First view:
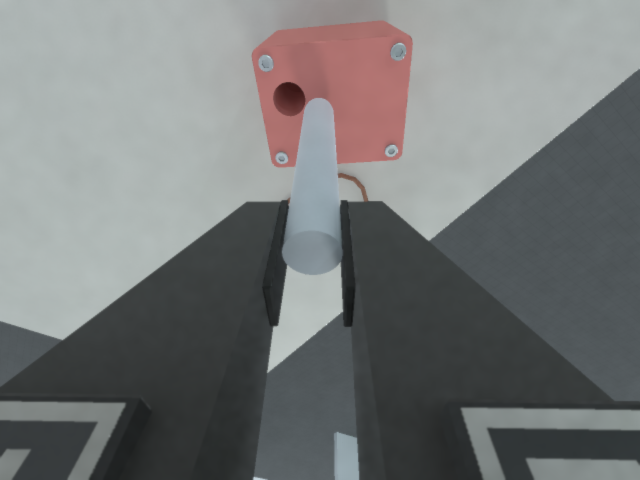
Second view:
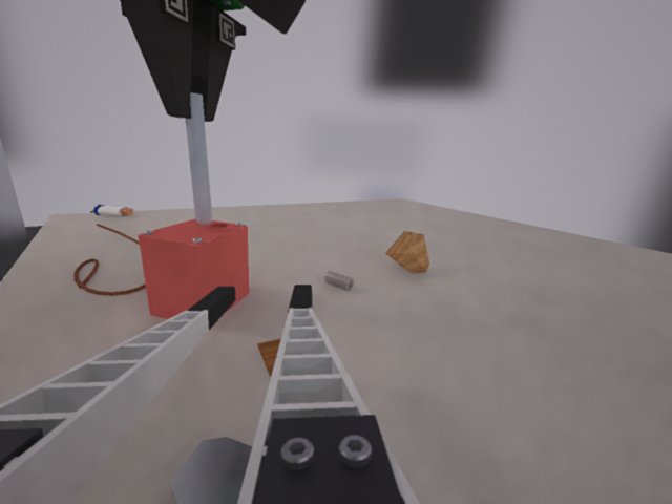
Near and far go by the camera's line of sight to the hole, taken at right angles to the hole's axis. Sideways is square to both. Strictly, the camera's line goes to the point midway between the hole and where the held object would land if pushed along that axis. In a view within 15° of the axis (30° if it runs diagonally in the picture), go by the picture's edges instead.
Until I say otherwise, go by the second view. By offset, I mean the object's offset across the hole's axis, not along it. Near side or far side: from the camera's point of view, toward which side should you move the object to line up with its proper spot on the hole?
Far side
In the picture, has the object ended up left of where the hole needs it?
Yes
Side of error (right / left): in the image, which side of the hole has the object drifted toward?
Left
